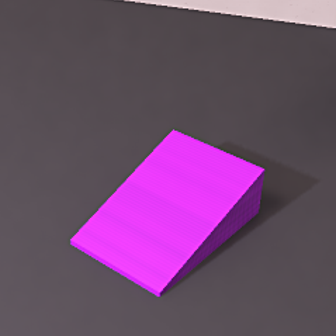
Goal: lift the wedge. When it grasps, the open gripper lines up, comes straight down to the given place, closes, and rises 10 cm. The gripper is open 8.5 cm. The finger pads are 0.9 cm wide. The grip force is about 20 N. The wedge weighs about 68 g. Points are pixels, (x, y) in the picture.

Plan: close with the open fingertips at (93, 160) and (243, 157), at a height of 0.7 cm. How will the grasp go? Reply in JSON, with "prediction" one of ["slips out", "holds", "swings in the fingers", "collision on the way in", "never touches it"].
{"prediction": "slips out"}
